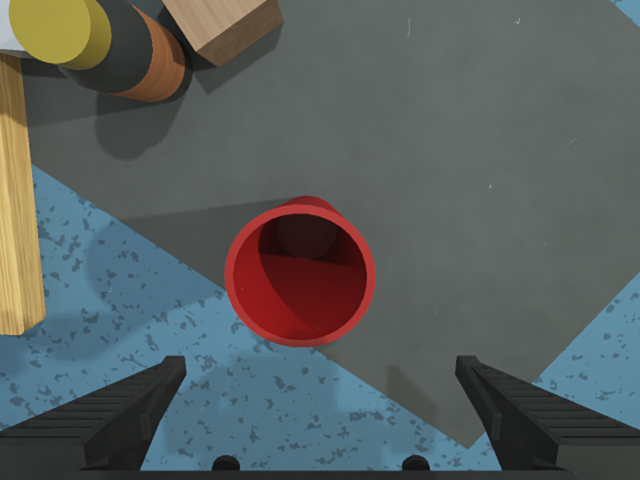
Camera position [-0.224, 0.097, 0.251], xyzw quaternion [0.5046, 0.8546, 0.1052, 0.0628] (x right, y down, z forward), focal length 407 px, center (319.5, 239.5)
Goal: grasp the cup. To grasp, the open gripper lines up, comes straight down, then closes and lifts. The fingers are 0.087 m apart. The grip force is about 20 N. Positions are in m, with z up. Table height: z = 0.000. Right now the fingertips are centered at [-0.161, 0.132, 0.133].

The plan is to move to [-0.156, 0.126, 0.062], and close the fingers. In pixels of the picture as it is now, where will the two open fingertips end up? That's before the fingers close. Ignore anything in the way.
[217, 290] and [393, 290]

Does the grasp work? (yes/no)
yes

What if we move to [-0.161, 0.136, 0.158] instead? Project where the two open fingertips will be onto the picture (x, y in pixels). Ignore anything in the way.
[173, 422] and [499, 422]

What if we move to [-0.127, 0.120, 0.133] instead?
[112, 430] and [369, 430]

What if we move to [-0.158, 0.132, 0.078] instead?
[222, 305] and [411, 305]

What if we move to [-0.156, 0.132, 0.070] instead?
[224, 301] and [406, 301]

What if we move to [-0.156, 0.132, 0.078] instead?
[219, 309] and [409, 309]

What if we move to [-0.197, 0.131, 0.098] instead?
[252, 244] and [475, 244]

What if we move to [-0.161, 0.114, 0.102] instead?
[169, 302] and [391, 302]

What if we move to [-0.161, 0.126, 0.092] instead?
[206, 306] and [412, 305]
